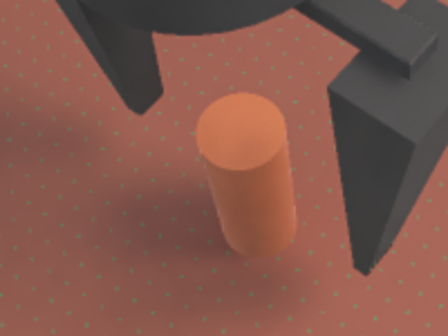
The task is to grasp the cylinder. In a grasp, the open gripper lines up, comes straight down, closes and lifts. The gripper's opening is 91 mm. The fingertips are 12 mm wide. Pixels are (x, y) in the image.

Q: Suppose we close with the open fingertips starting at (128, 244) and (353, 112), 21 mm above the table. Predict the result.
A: It's held firmly, and lifts cleanly.
